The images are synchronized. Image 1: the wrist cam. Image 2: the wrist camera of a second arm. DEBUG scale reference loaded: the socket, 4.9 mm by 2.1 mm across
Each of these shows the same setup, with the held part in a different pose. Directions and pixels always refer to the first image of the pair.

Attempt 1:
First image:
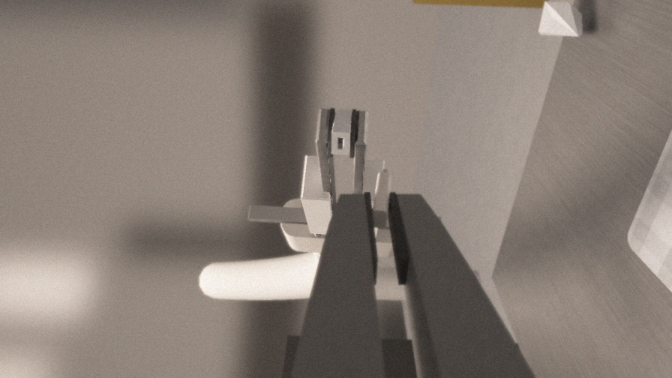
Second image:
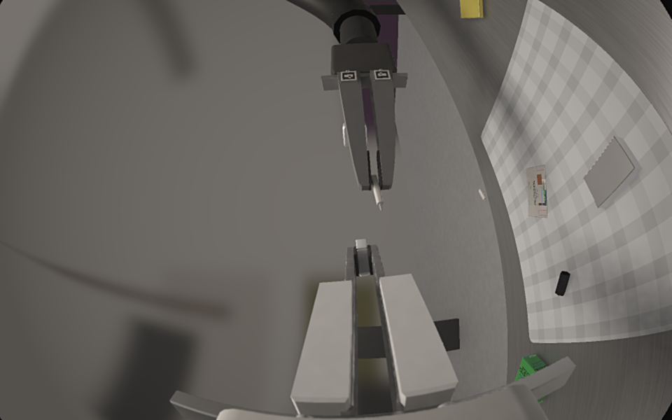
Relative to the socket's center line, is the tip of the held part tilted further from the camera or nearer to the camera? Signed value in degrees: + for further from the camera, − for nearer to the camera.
1
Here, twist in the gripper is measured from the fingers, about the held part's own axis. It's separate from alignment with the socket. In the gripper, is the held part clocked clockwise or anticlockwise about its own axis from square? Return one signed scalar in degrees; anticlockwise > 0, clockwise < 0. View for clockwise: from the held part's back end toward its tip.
0
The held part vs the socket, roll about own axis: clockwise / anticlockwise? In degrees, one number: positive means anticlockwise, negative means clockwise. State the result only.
1
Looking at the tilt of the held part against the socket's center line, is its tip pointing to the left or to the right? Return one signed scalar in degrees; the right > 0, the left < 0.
5
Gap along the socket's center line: 22.1 mm

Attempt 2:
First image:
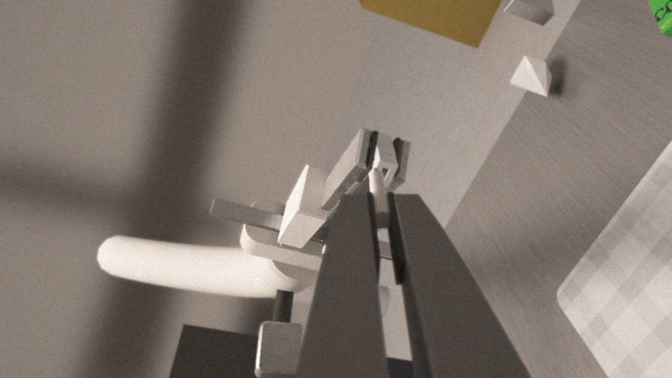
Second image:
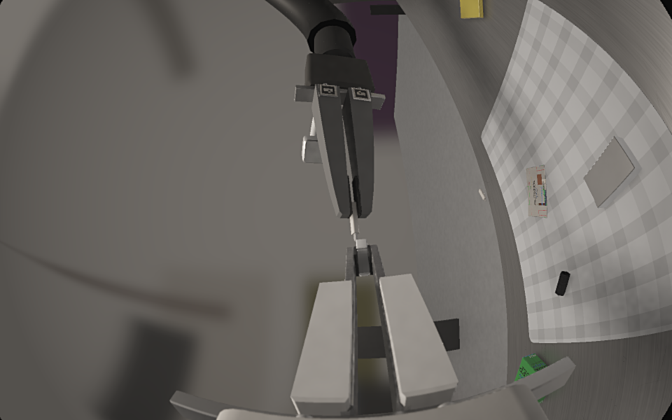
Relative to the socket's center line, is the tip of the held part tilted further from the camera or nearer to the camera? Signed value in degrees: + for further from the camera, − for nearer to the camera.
0
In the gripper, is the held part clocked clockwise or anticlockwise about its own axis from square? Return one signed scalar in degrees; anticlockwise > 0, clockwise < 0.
0
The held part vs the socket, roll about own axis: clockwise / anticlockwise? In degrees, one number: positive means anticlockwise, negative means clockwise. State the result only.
18
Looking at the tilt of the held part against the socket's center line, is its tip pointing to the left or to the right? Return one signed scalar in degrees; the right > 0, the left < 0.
0
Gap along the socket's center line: 1.0 mm

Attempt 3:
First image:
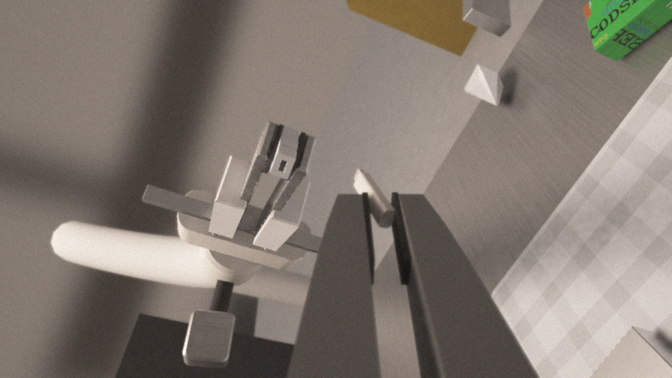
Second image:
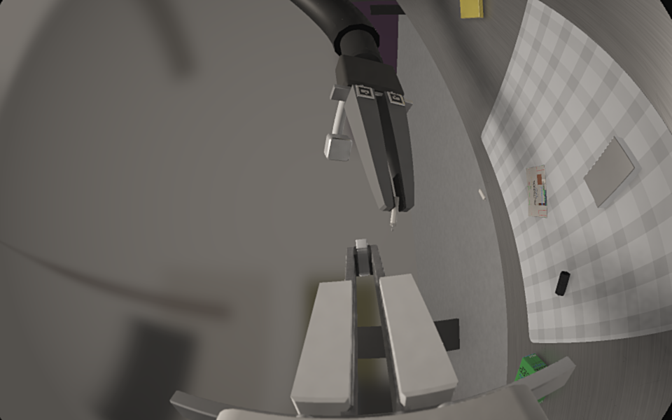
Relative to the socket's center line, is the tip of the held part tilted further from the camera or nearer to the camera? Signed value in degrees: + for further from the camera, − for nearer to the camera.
2
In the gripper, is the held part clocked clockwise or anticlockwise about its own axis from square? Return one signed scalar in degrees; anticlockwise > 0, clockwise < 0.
-22
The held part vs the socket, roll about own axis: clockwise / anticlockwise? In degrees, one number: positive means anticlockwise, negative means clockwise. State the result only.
-1
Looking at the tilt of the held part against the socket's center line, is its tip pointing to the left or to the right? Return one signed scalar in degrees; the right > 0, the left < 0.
-17
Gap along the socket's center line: 9.1 mm

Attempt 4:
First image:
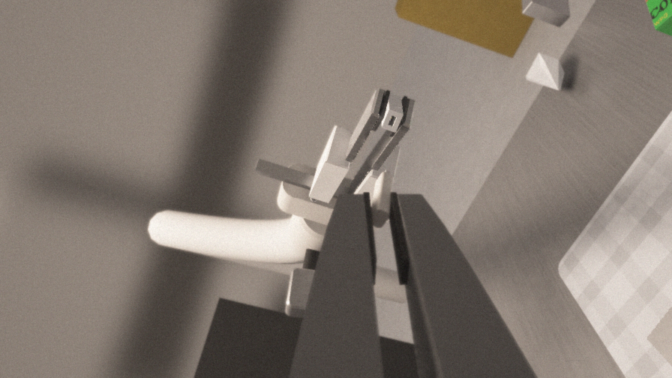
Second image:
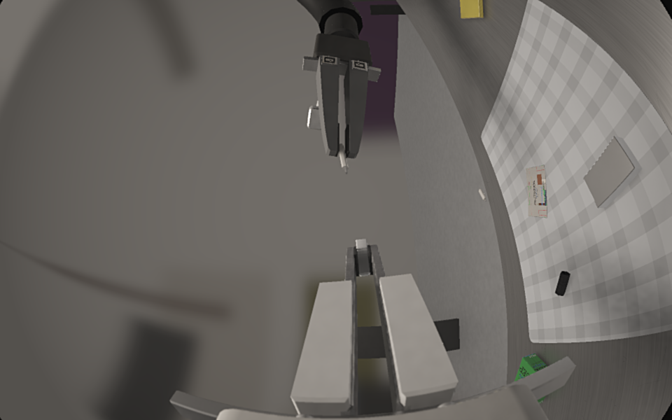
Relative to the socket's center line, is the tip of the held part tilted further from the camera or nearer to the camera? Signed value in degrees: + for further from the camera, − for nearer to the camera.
2
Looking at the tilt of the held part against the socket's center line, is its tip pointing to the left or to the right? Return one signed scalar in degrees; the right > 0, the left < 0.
4
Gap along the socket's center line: 58.2 mm

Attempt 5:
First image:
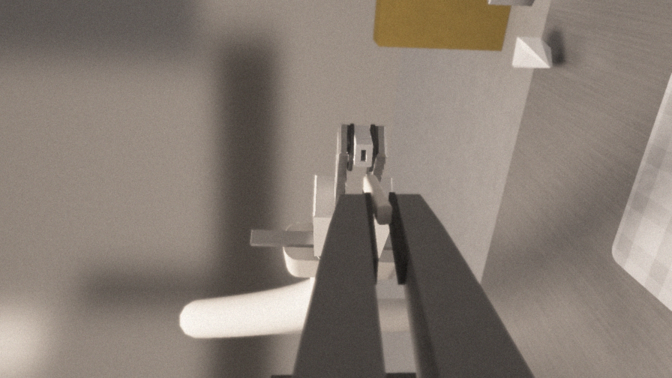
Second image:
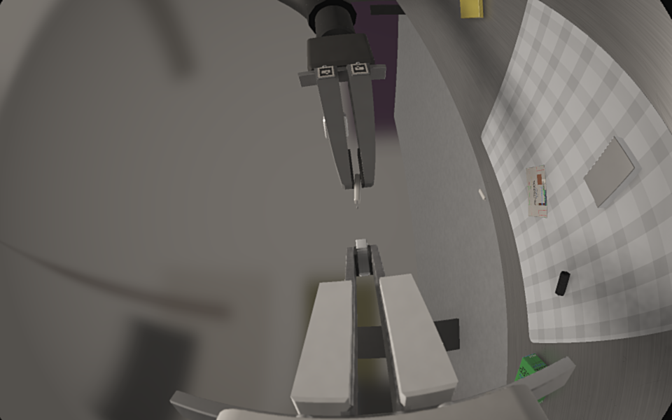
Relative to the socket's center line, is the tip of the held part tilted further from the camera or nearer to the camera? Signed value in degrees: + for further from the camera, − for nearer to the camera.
2
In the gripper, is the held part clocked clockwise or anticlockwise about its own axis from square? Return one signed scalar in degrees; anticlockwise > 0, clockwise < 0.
0
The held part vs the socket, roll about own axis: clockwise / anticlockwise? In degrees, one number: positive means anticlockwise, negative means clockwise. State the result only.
2
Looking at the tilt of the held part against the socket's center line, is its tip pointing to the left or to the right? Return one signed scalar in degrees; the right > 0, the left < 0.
-7
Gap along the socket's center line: 26.7 mm
